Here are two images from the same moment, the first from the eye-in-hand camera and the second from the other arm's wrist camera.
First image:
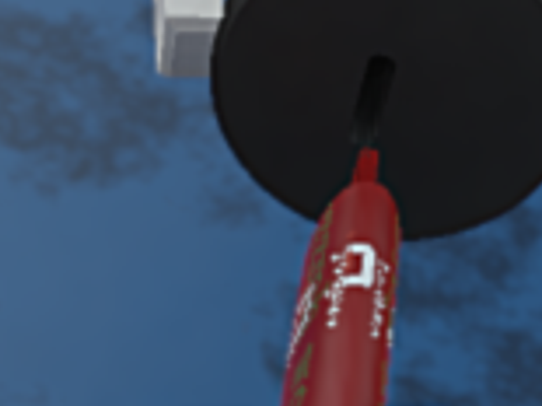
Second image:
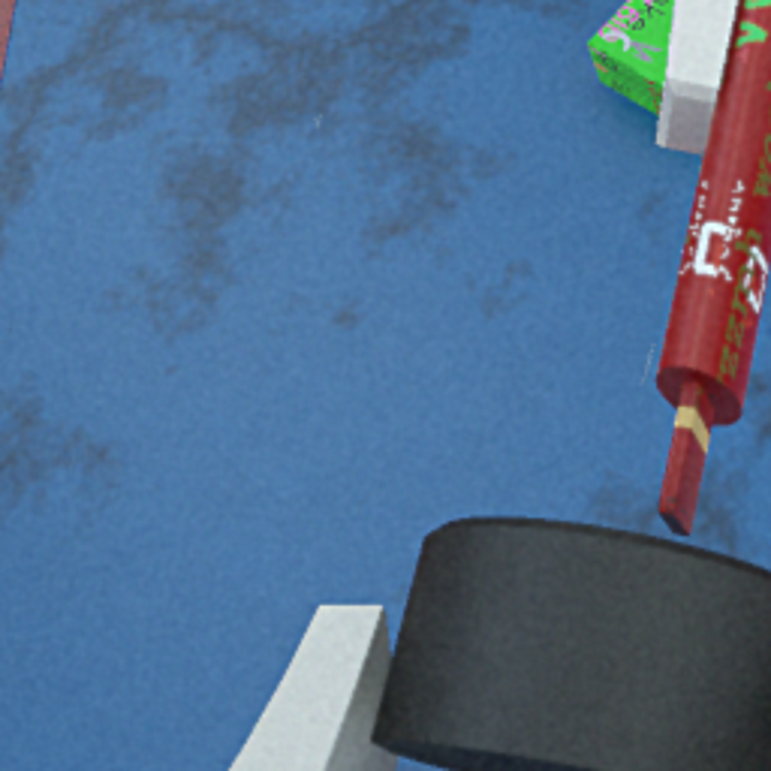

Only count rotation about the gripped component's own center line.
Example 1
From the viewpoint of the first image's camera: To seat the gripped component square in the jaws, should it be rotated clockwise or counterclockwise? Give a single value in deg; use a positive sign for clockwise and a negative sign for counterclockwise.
-15

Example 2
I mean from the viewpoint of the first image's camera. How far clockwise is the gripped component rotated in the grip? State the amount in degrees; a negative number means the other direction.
15

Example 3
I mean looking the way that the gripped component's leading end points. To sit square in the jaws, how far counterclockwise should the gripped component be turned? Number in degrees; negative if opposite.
15

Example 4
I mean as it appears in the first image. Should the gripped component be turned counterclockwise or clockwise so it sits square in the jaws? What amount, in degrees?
15 deg counterclockwise
